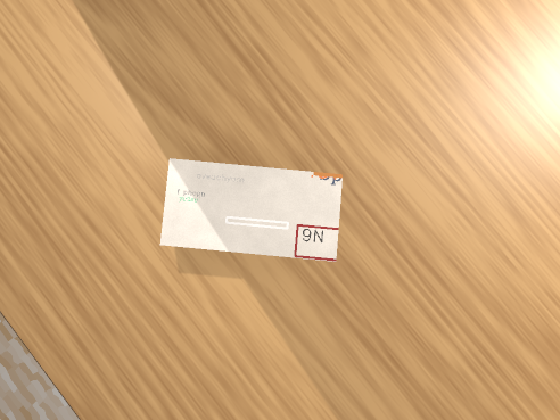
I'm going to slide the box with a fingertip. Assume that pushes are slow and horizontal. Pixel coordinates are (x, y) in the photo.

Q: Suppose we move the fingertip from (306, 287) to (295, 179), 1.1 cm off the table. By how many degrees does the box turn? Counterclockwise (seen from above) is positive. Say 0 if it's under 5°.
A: 44

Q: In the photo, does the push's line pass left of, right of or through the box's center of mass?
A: Right of it

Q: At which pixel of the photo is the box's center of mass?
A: (251, 208)

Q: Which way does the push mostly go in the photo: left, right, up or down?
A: up
